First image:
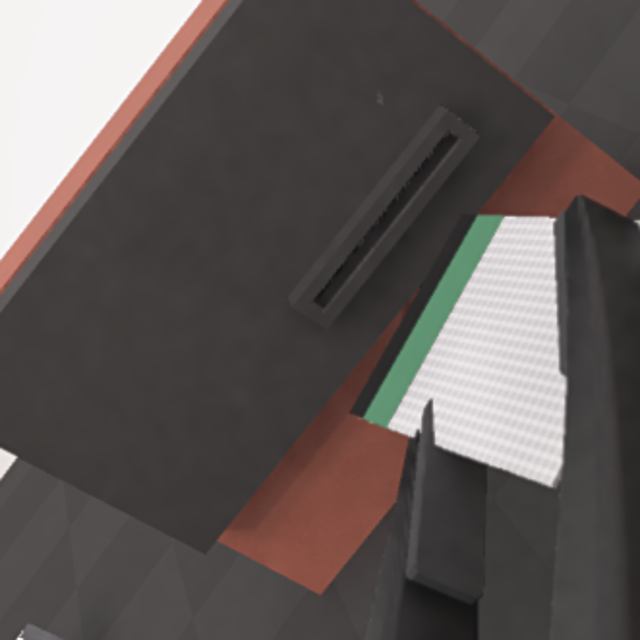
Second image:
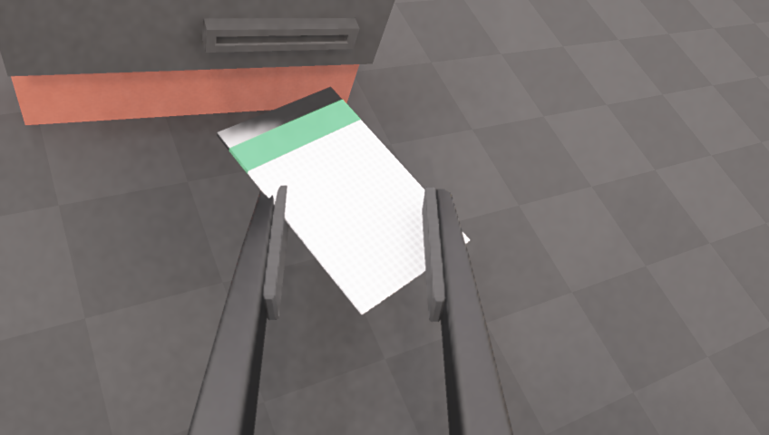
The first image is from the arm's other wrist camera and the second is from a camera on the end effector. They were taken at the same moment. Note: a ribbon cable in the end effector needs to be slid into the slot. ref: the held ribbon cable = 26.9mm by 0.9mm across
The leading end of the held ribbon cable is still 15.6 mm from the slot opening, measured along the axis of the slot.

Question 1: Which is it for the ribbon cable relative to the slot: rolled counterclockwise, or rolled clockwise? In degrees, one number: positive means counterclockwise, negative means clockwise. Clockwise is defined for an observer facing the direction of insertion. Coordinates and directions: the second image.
0

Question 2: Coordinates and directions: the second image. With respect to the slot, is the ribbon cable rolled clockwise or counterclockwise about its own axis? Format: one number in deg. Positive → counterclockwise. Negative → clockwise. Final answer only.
0

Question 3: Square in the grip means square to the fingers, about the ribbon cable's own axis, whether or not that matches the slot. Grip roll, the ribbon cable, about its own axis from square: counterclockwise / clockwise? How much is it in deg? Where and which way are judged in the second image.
17° clockwise

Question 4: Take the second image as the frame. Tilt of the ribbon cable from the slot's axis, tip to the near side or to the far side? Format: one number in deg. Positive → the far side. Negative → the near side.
-8

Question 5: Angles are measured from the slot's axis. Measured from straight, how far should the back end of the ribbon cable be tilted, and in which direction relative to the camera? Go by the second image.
8°, toward the camera

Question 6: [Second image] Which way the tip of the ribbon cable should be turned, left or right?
It should be turned to the right.

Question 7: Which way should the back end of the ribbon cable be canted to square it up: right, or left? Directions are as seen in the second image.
It should be canted left.

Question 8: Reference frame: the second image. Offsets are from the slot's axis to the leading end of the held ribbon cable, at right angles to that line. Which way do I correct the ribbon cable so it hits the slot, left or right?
right

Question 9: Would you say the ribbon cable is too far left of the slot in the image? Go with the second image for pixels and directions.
Yes

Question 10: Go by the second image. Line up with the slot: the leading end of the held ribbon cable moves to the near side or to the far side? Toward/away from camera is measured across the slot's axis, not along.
near side

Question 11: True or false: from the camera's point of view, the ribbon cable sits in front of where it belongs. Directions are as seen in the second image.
False
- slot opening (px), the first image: x=386, y=221
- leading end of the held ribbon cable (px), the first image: x=409, y=313
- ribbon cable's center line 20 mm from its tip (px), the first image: x=494, y=328
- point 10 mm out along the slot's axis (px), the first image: x=404, y=248
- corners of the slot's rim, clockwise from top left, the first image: x=449, y=132, x=459, y=139, x=324, y=309, x=313, y=302
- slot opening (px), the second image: x=285, y=40
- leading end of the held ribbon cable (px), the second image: x=277, y=109
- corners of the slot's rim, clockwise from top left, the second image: x=216, y=37, x=348, y=35, x=346, y=42, x=216, y=44
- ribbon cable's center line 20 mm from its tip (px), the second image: x=339, y=182
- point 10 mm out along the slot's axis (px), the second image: x=297, y=75
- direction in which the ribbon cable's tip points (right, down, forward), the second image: [-0.63, -0.73, 0.27]
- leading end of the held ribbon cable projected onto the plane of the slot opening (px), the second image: x=258, y=52
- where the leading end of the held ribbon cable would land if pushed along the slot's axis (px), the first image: x=381, y=265
